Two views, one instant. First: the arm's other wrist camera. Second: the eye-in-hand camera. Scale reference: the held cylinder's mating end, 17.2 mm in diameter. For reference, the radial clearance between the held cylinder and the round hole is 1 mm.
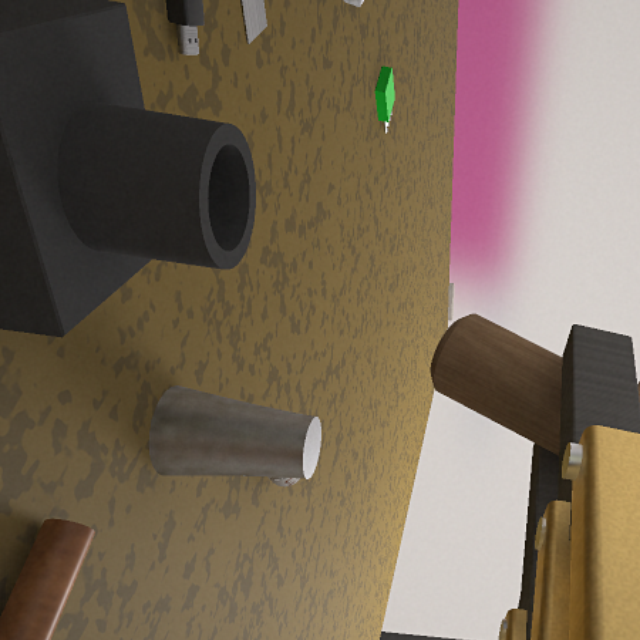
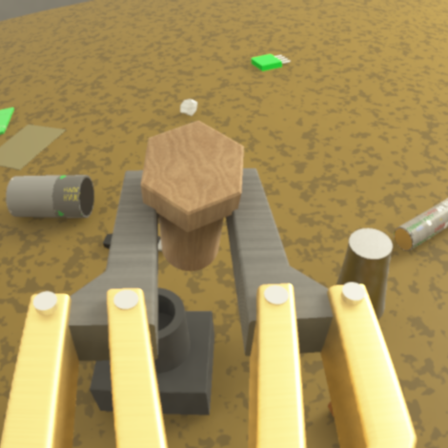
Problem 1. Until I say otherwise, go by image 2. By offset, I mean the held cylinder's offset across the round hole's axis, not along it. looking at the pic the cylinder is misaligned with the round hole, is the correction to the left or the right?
to the left
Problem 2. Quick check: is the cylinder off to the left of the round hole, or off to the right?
It's off to the right.
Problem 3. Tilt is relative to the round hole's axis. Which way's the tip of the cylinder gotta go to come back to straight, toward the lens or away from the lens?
Toward
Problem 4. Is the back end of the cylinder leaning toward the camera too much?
Yes
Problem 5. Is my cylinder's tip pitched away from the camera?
Yes.
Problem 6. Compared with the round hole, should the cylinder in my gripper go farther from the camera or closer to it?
It should go farther from the camera.
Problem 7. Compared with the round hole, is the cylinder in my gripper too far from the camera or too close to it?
It's too close to the camera.
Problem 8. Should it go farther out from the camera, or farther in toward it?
Farther out from the camera, 13.9 mm.
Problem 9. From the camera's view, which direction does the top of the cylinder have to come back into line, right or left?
Left
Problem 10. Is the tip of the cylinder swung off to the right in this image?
No.
